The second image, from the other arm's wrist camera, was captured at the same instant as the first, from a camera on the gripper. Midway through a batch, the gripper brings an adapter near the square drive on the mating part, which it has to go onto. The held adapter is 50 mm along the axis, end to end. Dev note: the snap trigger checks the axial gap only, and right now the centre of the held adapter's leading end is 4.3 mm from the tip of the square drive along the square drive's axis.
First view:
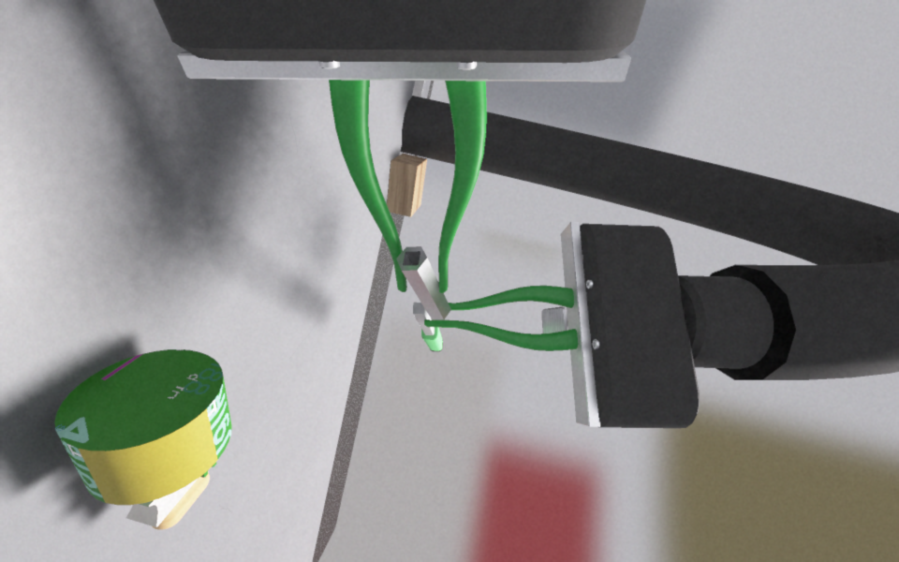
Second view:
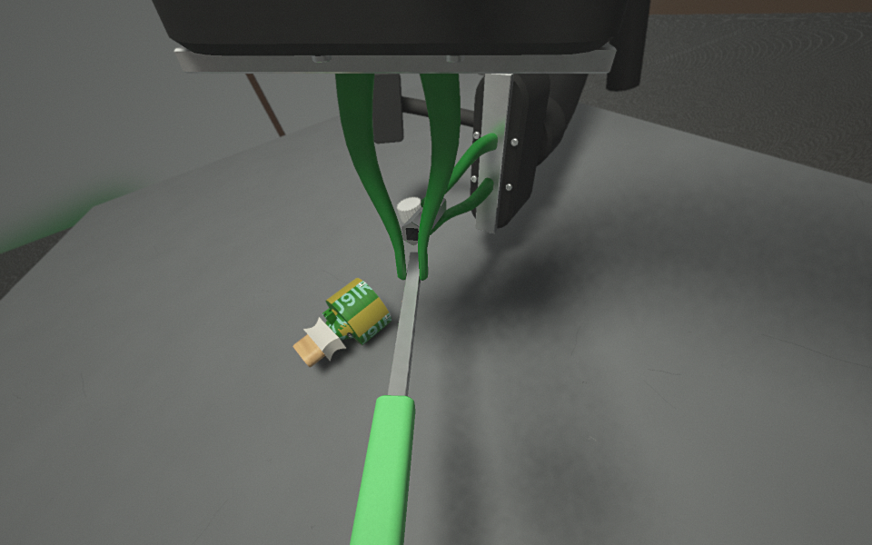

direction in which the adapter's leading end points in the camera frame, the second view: [-0.26, 0.48, -0.84]
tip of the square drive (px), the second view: (416, 257)
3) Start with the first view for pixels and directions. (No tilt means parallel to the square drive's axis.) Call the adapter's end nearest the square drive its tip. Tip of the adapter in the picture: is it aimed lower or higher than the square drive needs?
lower
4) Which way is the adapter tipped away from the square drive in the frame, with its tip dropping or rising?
dropping
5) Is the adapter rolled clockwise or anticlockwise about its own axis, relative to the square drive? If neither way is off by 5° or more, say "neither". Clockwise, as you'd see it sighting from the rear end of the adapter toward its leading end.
neither
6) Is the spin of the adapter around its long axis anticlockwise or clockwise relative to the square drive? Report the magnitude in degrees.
3° clockwise
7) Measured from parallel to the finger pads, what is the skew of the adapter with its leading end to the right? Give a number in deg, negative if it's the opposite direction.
11
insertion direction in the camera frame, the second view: [-0.04, 0.65, -0.76]
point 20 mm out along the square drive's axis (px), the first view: (414, 299)
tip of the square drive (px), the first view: (418, 308)
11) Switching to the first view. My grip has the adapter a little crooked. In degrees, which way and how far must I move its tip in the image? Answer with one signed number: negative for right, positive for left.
10°
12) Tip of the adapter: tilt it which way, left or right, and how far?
10° to the left
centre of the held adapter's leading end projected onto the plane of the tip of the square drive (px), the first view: (439, 311)
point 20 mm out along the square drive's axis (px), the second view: (419, 235)
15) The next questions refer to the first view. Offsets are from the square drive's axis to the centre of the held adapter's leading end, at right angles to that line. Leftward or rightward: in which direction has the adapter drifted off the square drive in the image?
Rightward
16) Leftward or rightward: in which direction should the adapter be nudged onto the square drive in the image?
Leftward
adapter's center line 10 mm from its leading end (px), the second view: (418, 227)
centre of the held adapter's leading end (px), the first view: (439, 310)
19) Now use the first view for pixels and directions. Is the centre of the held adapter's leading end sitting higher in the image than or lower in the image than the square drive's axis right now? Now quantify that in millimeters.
2.0 mm lower
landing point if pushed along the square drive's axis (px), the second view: (411, 239)
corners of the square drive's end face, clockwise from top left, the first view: (413, 302), (425, 302), (424, 314), (412, 313)
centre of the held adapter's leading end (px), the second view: (412, 234)
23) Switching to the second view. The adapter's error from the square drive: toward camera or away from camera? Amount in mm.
Toward camera, 10.7 mm.
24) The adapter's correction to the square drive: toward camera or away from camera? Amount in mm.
Away from camera, 10.7 mm.
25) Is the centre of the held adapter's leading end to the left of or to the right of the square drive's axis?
left
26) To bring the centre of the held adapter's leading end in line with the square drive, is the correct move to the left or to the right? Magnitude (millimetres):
3.7 mm right
